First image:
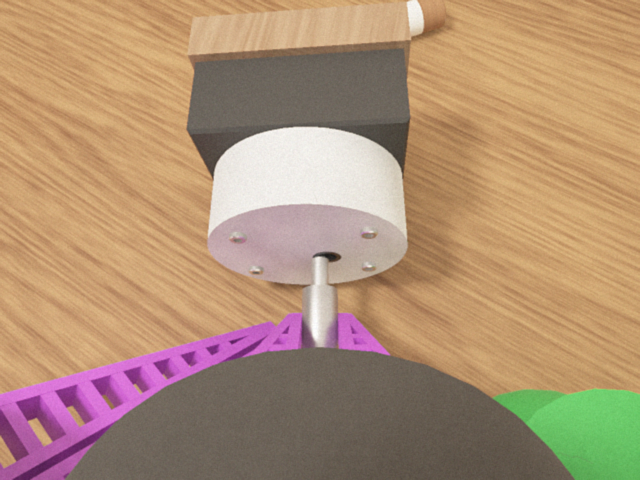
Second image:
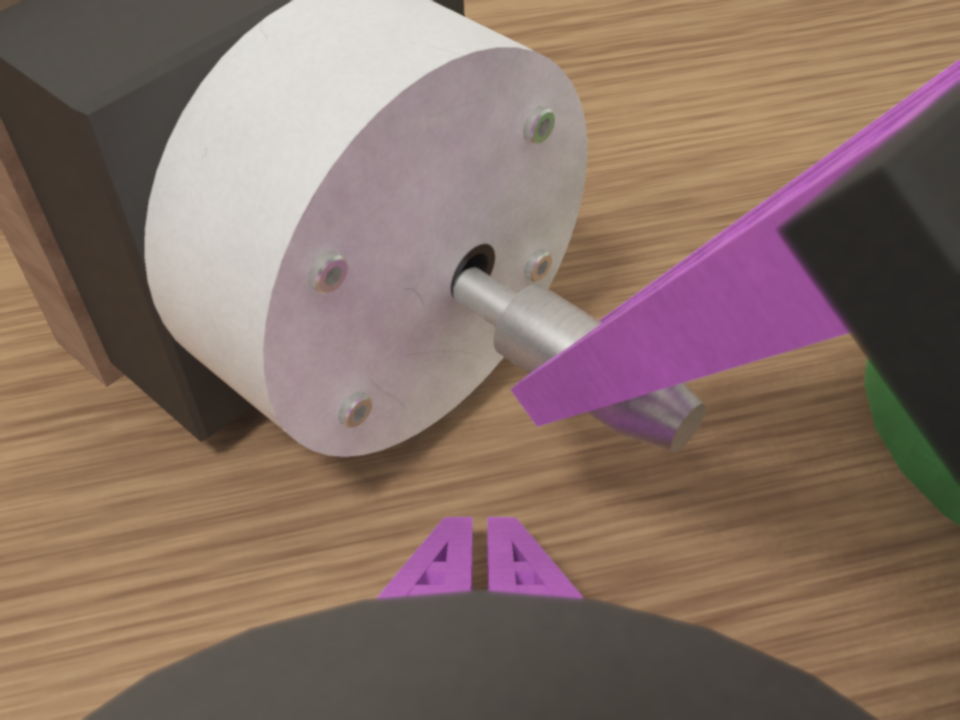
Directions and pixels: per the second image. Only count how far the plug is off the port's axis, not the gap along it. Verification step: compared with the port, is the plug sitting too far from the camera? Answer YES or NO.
NO
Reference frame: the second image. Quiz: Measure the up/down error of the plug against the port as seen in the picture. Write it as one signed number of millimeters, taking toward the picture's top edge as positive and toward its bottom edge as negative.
-1.9 mm
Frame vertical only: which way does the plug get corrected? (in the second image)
Toward the top
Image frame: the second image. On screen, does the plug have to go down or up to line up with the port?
Up
